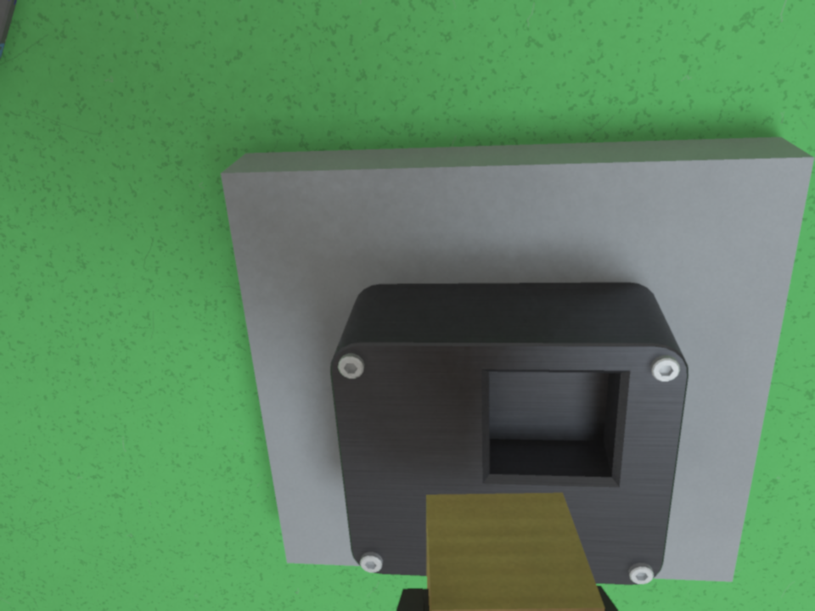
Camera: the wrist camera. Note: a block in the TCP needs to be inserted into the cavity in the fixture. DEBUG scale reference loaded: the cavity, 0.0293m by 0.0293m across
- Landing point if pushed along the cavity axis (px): [492, 451]
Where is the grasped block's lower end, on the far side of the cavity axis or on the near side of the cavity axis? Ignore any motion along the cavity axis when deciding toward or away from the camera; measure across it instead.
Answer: Far side
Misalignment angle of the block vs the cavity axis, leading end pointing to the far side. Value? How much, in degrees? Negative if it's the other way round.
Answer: 6
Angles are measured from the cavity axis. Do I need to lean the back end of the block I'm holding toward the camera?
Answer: No.
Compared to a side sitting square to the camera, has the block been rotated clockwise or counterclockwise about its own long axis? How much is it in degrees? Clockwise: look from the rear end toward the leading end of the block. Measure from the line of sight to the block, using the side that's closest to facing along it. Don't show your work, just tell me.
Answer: 10° clockwise
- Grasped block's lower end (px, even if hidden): [492, 548]
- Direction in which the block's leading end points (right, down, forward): [0.00, -0.32, 0.95]
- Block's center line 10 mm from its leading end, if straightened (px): [492, 587]
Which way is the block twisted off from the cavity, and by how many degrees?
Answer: Clockwise, 2°
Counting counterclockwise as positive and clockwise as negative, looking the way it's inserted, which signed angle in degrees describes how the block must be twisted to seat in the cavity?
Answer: 2°
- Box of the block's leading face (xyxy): [429, 493, 558, 600]
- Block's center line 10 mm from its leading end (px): [498, 582]
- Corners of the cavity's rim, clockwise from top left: [488, 375], [622, 376], [612, 481], [489, 478]
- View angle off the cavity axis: 36°
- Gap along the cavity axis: 31.3 mm
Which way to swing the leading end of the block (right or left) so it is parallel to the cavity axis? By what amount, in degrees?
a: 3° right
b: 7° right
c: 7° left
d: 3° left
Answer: b
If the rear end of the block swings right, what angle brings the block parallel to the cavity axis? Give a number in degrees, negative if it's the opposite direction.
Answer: -7
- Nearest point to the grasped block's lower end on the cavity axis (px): [564, 525]
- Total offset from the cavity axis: 15.4 mm
